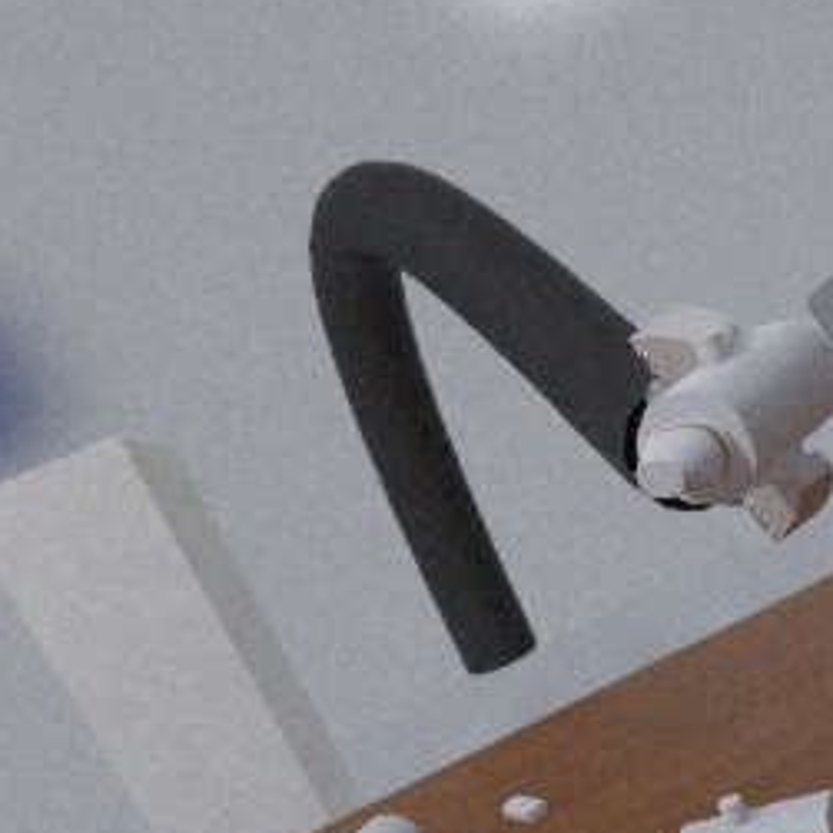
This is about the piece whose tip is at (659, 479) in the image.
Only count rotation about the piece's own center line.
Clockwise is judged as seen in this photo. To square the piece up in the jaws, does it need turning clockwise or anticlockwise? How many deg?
Anticlockwise, 19 degrees
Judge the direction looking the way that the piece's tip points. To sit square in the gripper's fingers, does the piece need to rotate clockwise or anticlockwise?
Clockwise
